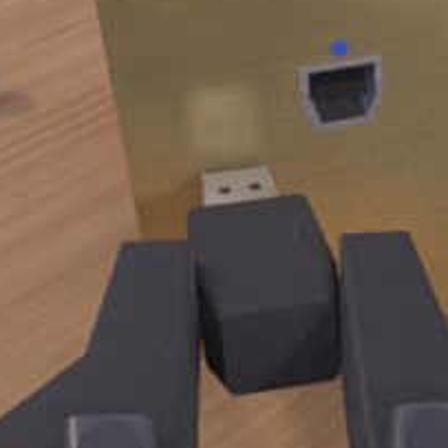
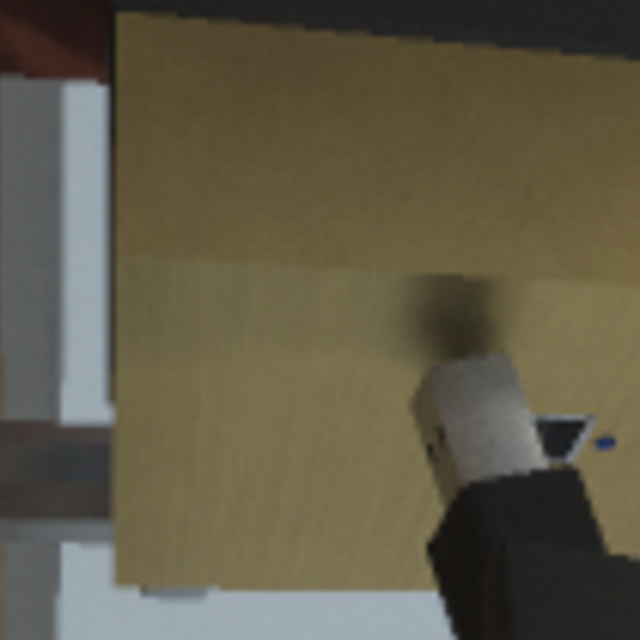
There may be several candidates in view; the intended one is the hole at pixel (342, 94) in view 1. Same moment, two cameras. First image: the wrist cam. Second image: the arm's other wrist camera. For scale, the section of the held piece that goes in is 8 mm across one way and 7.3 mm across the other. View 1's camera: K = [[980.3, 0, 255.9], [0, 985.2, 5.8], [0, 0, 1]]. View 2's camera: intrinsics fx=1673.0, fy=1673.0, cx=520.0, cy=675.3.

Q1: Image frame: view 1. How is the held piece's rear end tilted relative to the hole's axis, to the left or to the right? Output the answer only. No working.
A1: Right

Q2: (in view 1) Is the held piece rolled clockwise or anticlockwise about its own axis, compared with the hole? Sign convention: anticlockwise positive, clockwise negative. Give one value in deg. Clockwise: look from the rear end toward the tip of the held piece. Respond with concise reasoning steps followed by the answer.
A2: Across its tip, its midline runs from [204, 201] to [268, 193]
Matched to the hole, that would run from [204, 203] to [268, 191]
So it's rolled about 3° clockwise
Answer: -3

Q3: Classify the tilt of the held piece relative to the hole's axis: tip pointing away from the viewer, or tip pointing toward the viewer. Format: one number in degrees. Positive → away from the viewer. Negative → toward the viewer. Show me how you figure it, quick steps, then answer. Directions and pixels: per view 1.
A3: Tip at [236, 197]
30 mm back along its center line: [275, 330]
If it were straight, that would be at [278, 393]
The difference has a component of 53.2 px toward the viewer
At about 7.56 px/mm, that's 53.2 / 7.56 = 7.0 mm
Its rear end leans asin(7.0 / 30) = 13° that way, so its tip points away from the viewer
Answer: 13

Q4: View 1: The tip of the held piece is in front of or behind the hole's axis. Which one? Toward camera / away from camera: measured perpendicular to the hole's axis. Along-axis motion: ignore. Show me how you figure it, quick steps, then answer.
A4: View 1: tip at [236, 197], hole at [342, 94]
View 2: tip at [456, 378], hole at [538, 438]
Let g be the gap along the axis, d the offset away from view 1's camera, and s the offset to the right in view 1
s ≈ -16.1 mm
In view 1 it looks 6.5 mm out along the axis: 0.57 g + 0.81 d + 0.1 s = 6.5
In view 2 it looks -5.7 mm out along the axis: 0.89 g - 0.05 d + 0.44 s = -5.7
Solving: g = 2.0 mm, d = 8.6 mm
Answer: Behind
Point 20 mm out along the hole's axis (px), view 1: [387, 197]
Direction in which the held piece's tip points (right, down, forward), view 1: [-0.14, -0.22, 0.96]
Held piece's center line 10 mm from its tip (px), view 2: [491, 483]
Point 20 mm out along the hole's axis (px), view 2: [556, 636]
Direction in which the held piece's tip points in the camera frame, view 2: [-0.31, -0.92, 0.23]
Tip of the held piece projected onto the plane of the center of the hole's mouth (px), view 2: [454, 357]
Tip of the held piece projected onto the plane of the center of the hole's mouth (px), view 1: [234, 187]

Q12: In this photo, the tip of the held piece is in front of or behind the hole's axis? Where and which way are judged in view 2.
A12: In front

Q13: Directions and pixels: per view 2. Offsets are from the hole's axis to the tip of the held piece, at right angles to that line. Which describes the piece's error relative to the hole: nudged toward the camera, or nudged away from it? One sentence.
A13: It's nudged toward the camera.
